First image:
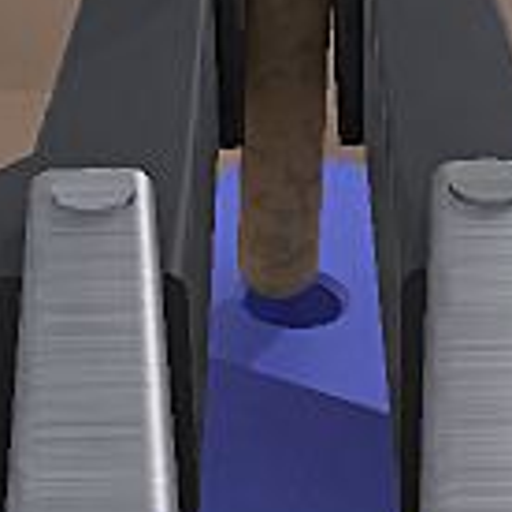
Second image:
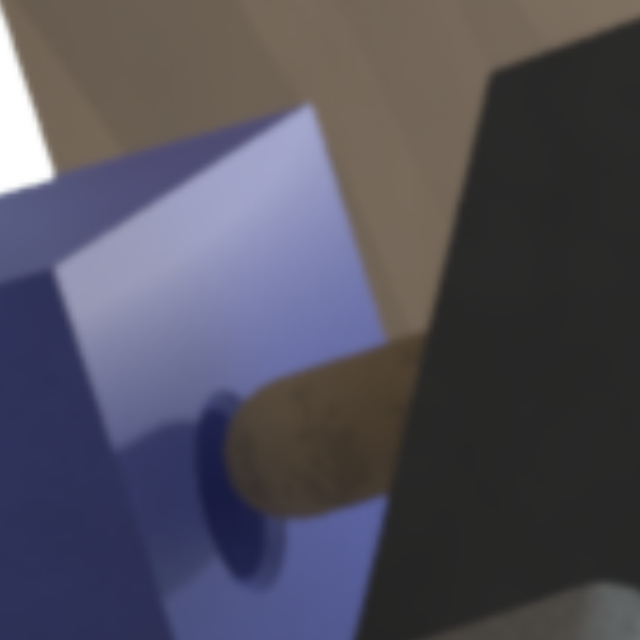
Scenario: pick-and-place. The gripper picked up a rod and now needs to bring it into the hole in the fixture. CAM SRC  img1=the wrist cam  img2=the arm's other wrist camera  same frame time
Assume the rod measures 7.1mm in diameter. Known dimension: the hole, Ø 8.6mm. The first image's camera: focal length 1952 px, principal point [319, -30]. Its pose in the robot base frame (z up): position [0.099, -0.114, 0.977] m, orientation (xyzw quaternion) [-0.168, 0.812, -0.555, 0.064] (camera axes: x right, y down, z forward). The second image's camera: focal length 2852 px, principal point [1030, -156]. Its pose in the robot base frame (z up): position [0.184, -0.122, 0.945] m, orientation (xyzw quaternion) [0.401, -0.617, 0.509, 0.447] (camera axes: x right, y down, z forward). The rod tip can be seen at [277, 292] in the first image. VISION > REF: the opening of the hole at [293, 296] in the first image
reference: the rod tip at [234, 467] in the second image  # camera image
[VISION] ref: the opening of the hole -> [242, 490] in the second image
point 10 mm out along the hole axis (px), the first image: [302, 194]
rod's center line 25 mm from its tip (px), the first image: [287, 26]
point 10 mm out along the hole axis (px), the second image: [433, 439]
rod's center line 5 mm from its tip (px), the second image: [328, 437]
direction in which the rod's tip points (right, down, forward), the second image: [-0.95, 0.31, 0.09]
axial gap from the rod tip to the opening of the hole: 0.2 mm
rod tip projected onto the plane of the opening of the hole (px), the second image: [230, 468]
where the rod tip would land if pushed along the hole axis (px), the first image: [277, 294]
